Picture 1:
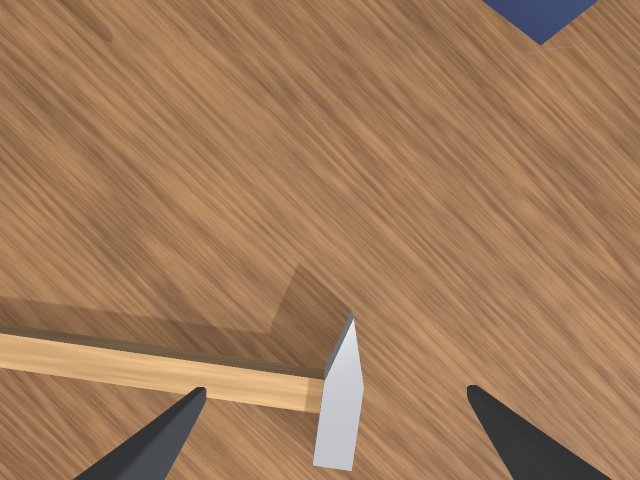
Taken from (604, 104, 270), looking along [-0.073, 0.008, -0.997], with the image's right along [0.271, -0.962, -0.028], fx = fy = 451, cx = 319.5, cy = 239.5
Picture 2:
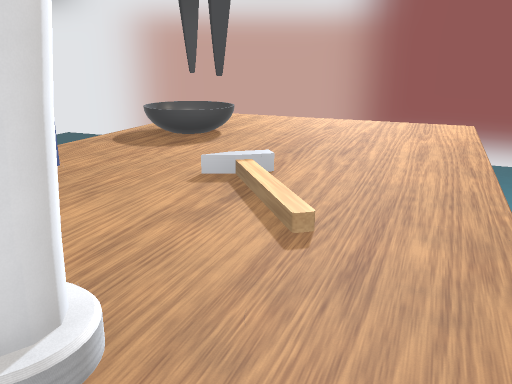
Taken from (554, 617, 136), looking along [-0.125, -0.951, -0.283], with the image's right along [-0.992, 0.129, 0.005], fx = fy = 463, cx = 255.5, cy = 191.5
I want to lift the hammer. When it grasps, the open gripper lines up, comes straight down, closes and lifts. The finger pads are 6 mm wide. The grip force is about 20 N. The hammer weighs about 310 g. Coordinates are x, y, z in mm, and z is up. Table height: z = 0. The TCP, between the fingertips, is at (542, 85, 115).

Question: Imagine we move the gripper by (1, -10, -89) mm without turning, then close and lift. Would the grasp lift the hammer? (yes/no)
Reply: no

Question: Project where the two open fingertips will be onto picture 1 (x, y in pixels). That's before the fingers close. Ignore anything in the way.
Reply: (270, 330) and (437, 328)

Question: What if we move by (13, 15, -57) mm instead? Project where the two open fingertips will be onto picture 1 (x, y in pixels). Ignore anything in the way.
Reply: (215, 310) and (408, 307)

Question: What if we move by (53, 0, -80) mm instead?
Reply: (274, 237) and (451, 234)

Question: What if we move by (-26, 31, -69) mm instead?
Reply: (172, 368) and (352, 367)

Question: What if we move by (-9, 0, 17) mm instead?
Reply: (184, 441) and (474, 440)

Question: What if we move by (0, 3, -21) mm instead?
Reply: (214, 370) and (444, 368)

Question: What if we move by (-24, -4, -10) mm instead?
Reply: (208, 443) and (451, 442)

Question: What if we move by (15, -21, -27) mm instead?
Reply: (283, 347) and (508, 345)

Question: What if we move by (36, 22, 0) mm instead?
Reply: (173, 280) and (437, 276)
